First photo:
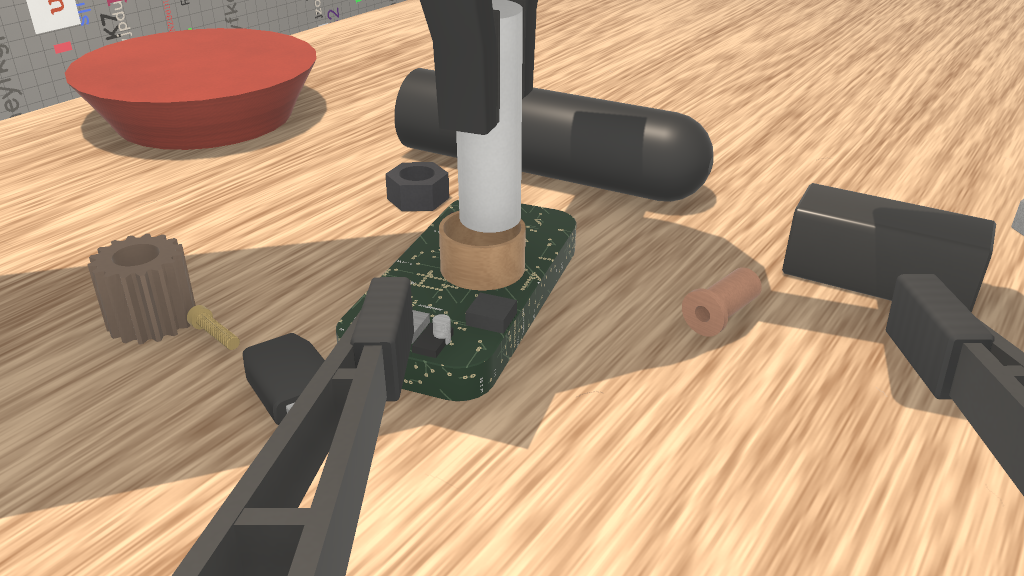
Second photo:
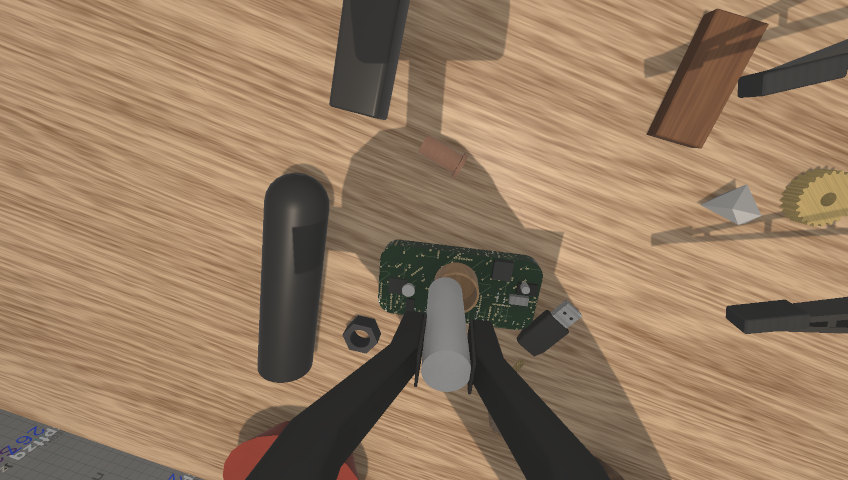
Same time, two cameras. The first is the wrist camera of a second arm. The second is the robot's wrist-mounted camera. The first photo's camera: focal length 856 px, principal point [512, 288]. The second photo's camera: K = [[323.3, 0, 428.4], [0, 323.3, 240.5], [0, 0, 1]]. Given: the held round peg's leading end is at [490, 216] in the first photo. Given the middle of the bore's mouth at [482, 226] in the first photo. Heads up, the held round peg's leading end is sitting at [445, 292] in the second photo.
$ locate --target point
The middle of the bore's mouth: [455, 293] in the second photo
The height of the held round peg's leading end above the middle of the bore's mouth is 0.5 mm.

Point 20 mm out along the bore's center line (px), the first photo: [481, 160]
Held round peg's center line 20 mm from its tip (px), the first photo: [489, 152]
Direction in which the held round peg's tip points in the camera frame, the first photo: [0.00, 0.83, 0.56]
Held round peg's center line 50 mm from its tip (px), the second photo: [445, 355]
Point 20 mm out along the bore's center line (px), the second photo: [455, 314]
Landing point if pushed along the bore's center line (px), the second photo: [445, 292]
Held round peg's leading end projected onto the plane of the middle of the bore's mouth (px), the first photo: [490, 218]
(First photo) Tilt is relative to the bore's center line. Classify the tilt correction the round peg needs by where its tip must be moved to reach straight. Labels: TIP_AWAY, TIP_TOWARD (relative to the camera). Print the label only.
TIP_TOWARD
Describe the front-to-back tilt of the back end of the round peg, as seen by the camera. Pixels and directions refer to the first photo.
Leaning toward the camera
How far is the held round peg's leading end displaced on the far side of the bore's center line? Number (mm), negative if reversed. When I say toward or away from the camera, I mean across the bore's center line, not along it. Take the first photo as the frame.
+5.0
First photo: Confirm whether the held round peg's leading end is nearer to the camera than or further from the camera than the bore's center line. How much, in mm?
Further, 5.0 mm
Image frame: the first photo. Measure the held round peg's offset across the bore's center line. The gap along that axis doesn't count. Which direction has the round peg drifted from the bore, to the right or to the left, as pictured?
It has drifted to the right.
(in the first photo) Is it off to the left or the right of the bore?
right
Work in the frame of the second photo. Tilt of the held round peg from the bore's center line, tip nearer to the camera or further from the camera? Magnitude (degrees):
0°
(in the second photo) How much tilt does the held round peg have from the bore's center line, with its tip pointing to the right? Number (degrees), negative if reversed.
-2
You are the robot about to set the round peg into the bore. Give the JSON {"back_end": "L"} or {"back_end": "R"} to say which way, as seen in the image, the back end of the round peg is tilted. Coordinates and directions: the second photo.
{"back_end": "R"}
